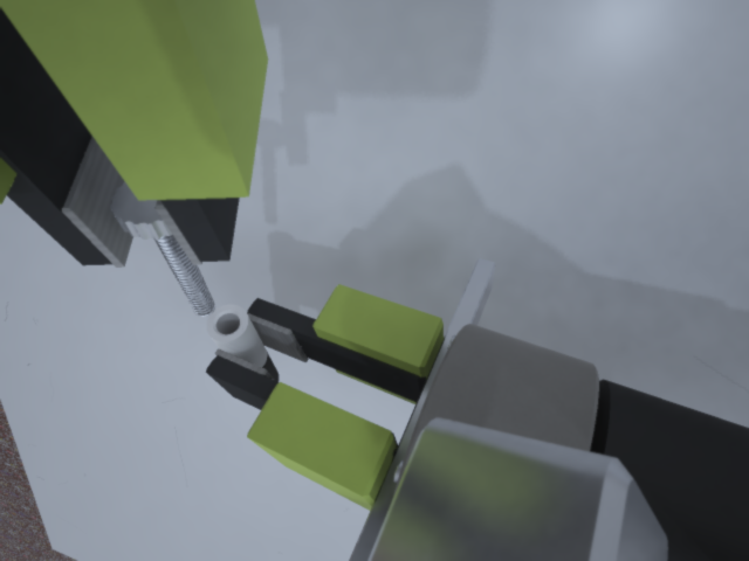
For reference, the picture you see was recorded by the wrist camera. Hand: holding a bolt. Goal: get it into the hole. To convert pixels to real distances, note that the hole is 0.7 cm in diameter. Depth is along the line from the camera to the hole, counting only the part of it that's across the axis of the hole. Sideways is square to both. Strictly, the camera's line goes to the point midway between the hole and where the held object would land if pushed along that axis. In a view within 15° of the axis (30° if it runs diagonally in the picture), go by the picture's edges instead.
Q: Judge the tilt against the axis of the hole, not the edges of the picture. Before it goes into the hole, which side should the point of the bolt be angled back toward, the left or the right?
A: It should be angled back toward the right.

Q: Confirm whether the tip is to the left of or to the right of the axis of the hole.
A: Left

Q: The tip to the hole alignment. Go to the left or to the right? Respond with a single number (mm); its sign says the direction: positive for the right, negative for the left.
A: 2.9

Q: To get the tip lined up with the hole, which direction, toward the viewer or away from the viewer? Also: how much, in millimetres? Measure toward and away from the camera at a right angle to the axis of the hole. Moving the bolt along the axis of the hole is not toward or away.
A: Toward, 2.4 mm

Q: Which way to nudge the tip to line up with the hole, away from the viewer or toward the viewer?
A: Toward
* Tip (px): (204, 308)
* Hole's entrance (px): (227, 322)
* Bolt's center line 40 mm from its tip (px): (154, 206)
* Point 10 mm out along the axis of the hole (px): (217, 306)
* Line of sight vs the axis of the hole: 30.6°
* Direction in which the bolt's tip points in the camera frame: [-0.06, 0.56, 0.82]
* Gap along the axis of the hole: 9.0 mm
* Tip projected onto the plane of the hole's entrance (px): (214, 322)
